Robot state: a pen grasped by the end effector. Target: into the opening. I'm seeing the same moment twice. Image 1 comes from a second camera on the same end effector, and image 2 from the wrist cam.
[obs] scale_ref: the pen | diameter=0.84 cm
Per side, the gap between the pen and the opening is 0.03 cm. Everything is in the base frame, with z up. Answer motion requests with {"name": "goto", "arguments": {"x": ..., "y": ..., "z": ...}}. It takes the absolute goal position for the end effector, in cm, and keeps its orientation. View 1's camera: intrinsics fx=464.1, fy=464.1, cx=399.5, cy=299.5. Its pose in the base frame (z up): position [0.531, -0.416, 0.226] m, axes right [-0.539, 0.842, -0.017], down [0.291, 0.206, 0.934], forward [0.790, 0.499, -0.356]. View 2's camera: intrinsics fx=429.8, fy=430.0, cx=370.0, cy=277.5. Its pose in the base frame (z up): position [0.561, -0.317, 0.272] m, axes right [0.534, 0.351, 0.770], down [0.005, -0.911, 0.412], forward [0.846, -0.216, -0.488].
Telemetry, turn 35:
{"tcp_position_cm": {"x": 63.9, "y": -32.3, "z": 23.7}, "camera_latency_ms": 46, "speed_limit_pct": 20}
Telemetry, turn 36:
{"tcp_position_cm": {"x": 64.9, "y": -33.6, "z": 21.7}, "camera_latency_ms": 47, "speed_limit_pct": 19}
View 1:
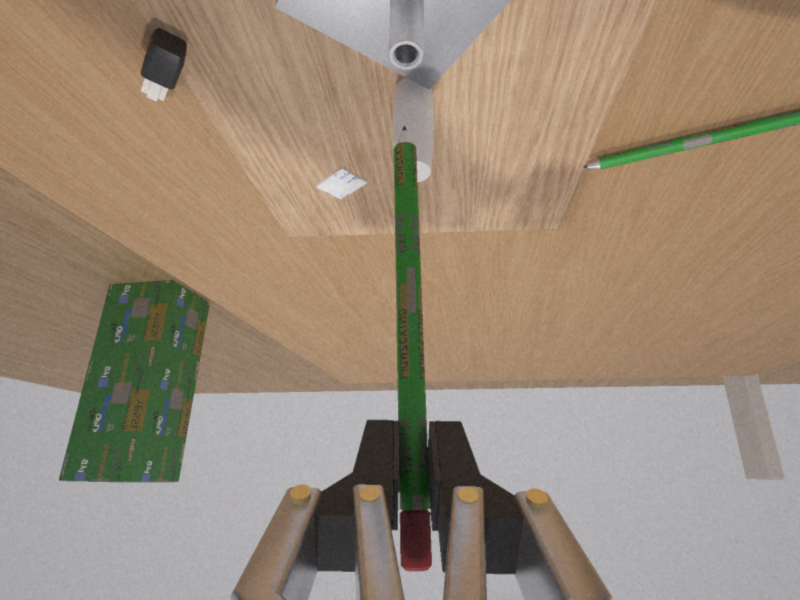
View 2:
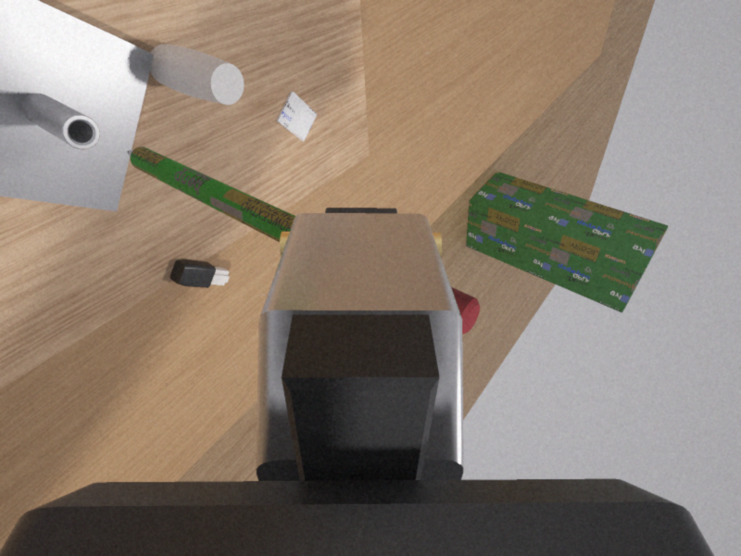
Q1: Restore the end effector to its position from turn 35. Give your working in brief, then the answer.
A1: Now at {"x": 64.9, "y": -33.6, "z": 21.7}
Move by {"x": -1.0, "y": 1.3, "z": 2.0}
x: 64.9 - 1.0 = 63.9
y: -33.6 + 1.3 = -32.3
z: 21.7 + 2.0 = 23.7
So: {"name": "goto", "arguments": {"x": 63.9, "y": -32.3, "z": 23.7}}
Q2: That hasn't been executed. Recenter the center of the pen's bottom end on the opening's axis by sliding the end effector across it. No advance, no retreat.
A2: {"name": "goto", "arguments": {"x": 64.6, "y": -33.7, "z": 21.7}}
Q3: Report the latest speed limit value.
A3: 19%
